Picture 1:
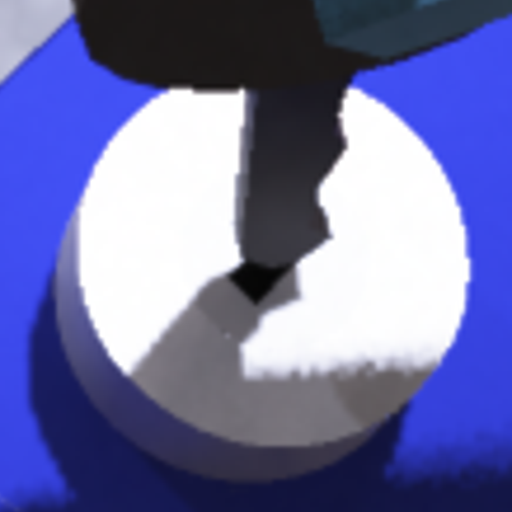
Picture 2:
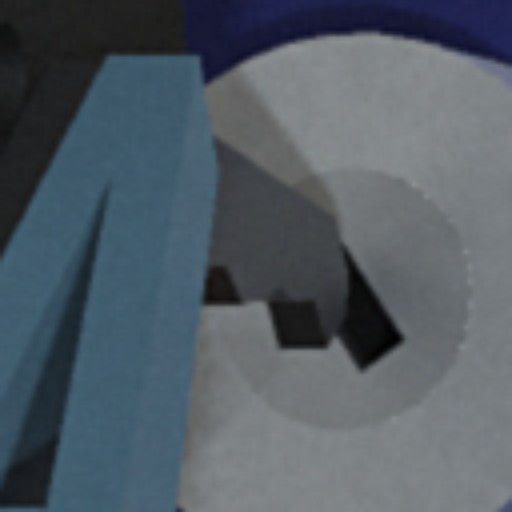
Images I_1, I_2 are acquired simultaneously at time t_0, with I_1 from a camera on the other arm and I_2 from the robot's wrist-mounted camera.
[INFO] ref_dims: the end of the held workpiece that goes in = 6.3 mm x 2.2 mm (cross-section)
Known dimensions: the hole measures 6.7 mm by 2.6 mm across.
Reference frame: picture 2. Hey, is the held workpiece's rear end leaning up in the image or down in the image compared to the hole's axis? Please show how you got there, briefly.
Leading end at (323, 294)
30 mm back along its center line: (133, 183)
If it were straight, that would be at (12, 264)
The difference has a component of 92.4 px up in the image
At about 25.98 px/mm, that's 92.4 / 25.98 = 3.6 mm
Its rear end leans asin(3.6 / 30) = 7° that way, so its leading end points down in the image
=> Up
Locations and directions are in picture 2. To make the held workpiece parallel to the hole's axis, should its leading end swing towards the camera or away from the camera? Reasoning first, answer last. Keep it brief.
If it were straight, the held workpiece would be seen about 23° from end-on
It's seen about 16° from end-on
Its rear end leans 23 - 16 = 7° towards the camera, so its leading end points away from the camera
=> Towards
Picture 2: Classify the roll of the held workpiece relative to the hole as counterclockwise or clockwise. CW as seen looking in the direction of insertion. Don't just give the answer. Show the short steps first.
Across its leading end, its midline runs from (322, 315) to (324, 274)
Matched to the hole, that would run from (334, 311) to (312, 278)
So it's rolled about 35° clockwise
=> Clockwise
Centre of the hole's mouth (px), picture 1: (276, 255)
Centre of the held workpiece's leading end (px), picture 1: (282, 248)
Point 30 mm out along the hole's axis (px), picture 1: (373, 126)
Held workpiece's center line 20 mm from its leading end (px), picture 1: (299, 121)
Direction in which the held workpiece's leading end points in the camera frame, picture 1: [-0.19, 0.32, 0.93]
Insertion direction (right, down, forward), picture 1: [-0.32, 0.19, 0.93]
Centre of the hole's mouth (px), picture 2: (346, 298)
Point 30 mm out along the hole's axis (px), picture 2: (44, 269)
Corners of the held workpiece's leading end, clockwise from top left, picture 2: (301, 274), (348, 274), (345, 315), (298, 315)
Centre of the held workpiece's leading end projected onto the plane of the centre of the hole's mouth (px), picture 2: (343, 296)
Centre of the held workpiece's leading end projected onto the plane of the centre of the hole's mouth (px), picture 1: (275, 257)
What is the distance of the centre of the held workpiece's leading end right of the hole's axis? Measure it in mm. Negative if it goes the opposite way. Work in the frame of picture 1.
0.0
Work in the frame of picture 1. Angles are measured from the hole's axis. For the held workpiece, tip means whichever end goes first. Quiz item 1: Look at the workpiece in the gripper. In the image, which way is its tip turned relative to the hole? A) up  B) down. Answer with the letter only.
B
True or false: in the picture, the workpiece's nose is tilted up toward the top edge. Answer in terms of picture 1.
False
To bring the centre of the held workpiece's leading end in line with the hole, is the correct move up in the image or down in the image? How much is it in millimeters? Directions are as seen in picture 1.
0.1 mm up
